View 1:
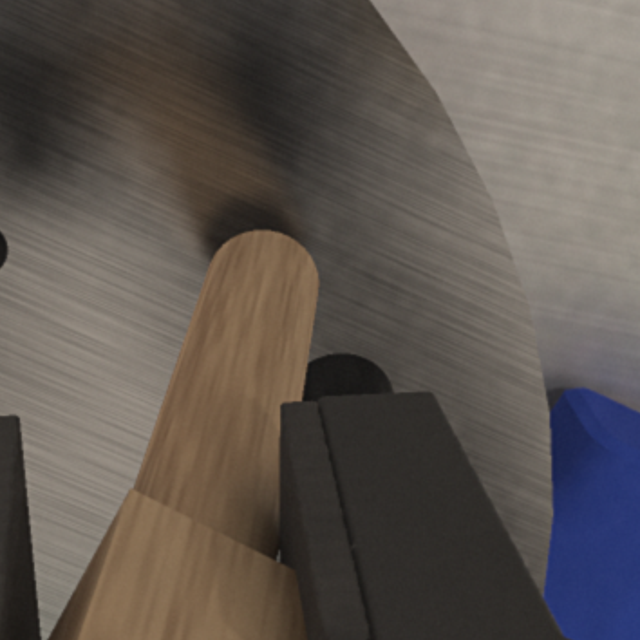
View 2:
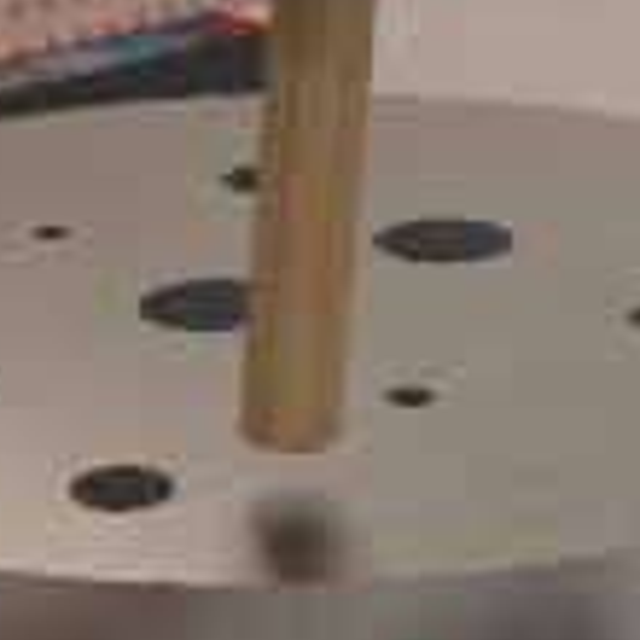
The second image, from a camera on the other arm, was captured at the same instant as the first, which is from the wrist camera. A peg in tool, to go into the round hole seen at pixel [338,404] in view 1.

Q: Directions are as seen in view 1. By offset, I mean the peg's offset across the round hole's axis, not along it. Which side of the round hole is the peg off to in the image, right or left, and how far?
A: Left, 4 mm
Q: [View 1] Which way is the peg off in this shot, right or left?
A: It's off to the left.
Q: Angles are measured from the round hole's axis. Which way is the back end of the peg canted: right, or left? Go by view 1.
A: It's canted left.
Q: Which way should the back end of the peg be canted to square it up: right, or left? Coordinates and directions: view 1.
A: It should be canted right.
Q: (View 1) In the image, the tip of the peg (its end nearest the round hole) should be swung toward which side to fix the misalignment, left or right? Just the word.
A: left
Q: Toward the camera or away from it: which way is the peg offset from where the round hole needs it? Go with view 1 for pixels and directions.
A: Toward
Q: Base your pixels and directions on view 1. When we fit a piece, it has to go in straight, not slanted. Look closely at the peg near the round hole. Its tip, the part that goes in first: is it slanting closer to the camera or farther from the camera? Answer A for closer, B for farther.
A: B
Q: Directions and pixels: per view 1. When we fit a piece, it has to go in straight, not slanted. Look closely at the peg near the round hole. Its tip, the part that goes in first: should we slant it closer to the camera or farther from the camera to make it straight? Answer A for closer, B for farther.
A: A
